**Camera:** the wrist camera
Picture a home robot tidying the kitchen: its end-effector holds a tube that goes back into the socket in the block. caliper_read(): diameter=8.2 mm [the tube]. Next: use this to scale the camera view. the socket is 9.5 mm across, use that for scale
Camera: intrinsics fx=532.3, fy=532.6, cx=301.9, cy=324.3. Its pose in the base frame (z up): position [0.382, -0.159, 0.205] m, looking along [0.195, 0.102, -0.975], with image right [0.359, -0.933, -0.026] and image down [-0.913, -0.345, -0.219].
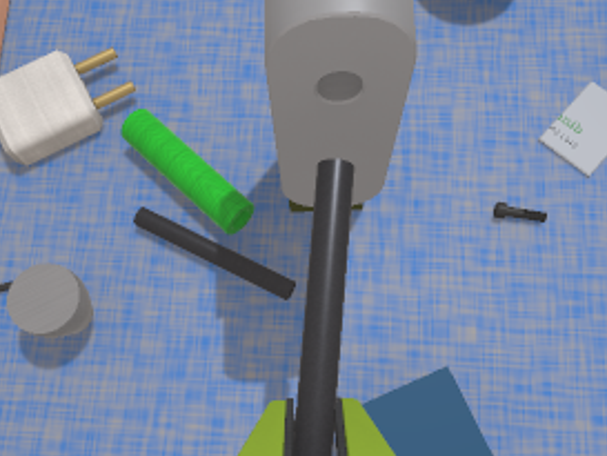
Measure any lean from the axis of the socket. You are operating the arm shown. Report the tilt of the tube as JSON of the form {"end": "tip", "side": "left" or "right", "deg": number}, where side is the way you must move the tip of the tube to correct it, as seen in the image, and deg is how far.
{"end": "tip", "side": "left", "deg": 7}
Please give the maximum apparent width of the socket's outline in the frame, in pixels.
46 px
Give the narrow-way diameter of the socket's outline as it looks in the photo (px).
30 px
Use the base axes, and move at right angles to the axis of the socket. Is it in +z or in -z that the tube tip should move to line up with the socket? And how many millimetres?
+z, 10 mm
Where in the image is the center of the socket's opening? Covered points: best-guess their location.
[339, 88]
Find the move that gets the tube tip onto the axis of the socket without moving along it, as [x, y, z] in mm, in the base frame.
[0.3, -0.8, 10.0]
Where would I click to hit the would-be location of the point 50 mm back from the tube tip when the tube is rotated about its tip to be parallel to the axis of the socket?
[345, 396]
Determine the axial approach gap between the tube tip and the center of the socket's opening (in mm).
12 mm
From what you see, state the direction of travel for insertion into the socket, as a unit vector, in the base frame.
[0.92, 0.38, 0.00]
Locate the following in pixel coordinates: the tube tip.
[335, 166]
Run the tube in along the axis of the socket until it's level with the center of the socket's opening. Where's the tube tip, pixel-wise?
[333, 118]
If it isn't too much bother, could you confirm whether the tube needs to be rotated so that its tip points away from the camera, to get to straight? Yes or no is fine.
Yes
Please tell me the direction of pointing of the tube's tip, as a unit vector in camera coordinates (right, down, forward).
[0.09, -0.99, 0.12]
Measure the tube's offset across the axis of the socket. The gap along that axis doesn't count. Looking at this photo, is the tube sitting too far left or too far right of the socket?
It's sitting too far left.
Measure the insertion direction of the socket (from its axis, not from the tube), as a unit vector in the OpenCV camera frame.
[-0.02, -0.98, 0.22]
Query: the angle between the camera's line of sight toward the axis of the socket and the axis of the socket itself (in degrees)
54 degrees
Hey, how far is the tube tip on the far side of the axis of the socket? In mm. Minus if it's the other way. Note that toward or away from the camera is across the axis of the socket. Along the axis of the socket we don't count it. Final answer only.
+10
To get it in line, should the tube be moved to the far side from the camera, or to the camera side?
To the camera side, 10 mm.
